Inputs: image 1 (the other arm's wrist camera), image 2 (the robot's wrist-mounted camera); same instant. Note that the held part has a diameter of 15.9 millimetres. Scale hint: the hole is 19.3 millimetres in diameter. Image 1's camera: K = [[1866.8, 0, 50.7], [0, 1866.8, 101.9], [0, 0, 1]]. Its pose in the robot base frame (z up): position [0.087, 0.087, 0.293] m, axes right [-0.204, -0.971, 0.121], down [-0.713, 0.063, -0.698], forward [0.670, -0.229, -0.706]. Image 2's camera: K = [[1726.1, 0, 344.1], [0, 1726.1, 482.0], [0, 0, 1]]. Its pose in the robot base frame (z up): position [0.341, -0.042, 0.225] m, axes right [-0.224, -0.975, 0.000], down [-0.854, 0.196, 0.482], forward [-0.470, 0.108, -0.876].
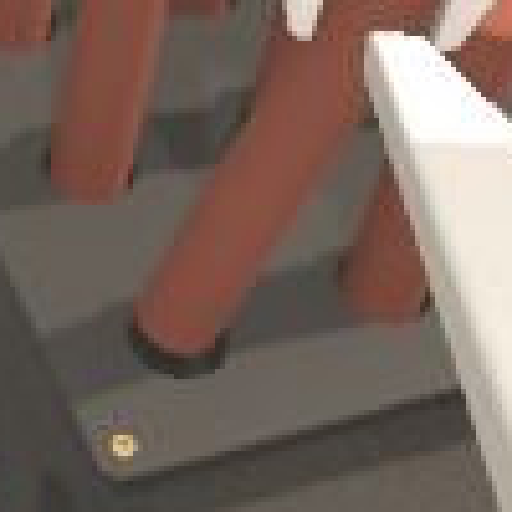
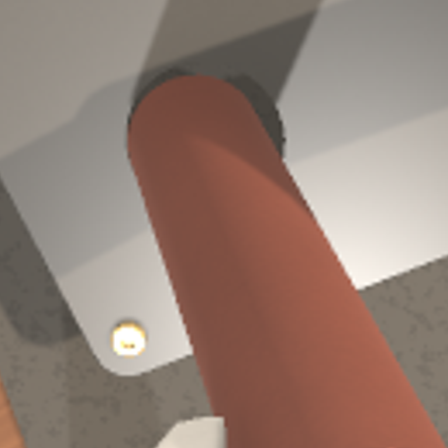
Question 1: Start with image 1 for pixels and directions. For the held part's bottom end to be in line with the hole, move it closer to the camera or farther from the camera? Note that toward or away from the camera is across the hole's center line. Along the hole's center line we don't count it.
closer

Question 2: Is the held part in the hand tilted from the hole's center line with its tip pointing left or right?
left
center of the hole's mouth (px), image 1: (178, 336)
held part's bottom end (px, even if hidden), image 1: (174, 322)
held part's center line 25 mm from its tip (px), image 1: (227, 239)
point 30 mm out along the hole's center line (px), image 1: (208, 230)
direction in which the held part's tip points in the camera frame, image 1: [-0.33, 0.66, 0.68]
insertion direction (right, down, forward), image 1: [-0.12, 0.70, 0.71]
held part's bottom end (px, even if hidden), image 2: (193, 138)
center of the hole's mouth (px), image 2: (205, 141)
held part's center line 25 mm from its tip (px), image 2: (225, 209)
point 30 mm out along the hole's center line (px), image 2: (185, 229)
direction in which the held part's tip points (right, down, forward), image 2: [-0.21, -0.47, 0.86]
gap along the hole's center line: 2 mm
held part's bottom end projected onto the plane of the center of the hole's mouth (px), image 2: (195, 132)
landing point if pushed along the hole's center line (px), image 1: (172, 330)

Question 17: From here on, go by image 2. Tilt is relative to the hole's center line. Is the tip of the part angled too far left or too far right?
Too far left

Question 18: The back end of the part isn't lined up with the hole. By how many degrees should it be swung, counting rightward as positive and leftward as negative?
-12°

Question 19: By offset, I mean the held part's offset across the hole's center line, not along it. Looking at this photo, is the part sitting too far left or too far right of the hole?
It's sitting too far left.
